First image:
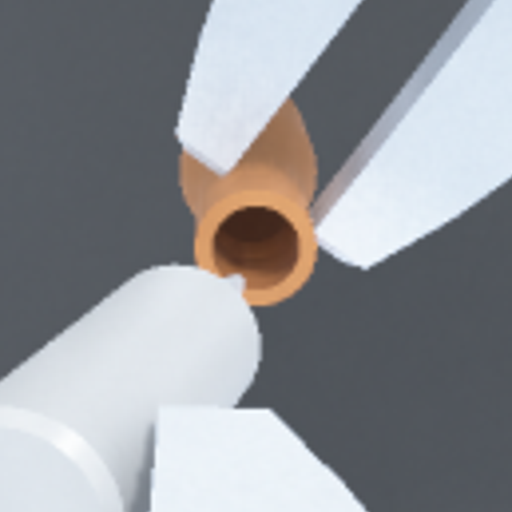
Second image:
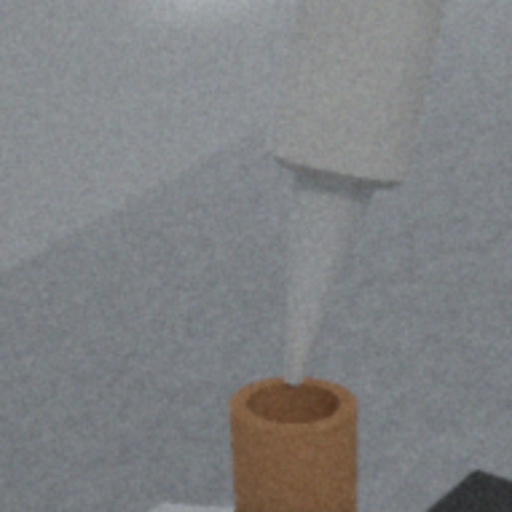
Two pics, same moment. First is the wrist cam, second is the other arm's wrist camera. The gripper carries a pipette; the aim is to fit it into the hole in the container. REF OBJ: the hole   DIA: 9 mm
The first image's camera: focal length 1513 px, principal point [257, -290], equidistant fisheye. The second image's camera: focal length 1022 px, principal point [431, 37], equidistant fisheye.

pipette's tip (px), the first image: [236, 282]
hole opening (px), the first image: [255, 248]
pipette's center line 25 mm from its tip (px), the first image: [174, 349]
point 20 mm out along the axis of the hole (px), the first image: [261, 299]
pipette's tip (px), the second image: [292, 381]
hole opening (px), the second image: [293, 402]
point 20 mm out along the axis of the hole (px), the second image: [290, 205]
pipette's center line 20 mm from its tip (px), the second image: [331, 190]
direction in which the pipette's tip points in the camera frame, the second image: [-0.21, 0.98, -0.02]
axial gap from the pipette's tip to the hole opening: 0.3 mm
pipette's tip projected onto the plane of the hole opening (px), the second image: [292, 384]
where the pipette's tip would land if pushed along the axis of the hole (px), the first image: [236, 281]
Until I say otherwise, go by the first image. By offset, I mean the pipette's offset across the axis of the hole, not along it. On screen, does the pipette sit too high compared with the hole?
No
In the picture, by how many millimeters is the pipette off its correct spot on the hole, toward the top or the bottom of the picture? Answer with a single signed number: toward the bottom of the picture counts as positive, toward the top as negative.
+3.6 mm
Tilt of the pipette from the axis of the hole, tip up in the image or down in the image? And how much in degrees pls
0.8 deg down
